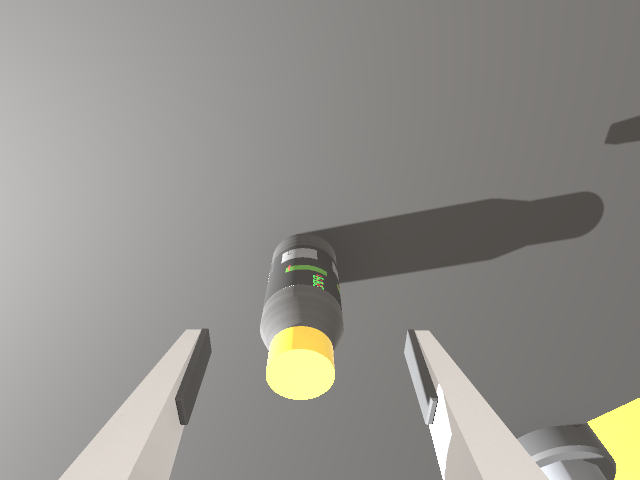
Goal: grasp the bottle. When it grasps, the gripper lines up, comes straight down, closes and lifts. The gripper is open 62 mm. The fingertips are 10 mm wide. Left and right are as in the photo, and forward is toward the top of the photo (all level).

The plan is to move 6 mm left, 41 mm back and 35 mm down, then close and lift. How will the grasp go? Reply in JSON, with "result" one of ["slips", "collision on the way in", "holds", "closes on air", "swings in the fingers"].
{"result": "holds"}

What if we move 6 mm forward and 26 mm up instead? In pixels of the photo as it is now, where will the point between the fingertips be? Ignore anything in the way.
(307, 391)

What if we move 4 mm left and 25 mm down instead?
(297, 294)

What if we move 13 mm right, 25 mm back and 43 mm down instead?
(339, 317)

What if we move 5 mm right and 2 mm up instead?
(324, 344)

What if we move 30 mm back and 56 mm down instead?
(310, 308)

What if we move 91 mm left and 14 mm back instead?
(32, 375)

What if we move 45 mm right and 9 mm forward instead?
(455, 314)

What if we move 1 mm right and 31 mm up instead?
(310, 426)
